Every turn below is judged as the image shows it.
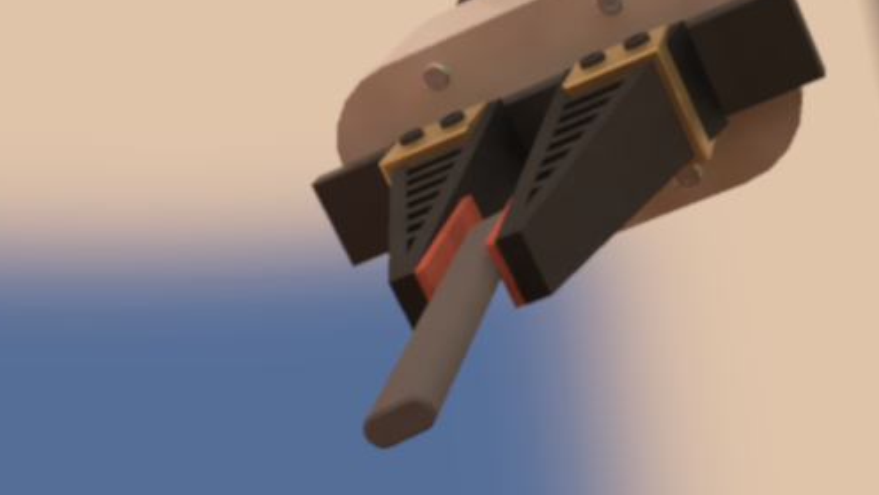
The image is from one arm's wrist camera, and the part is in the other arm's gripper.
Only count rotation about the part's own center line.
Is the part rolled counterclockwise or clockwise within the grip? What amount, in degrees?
4.8 degrees counterclockwise
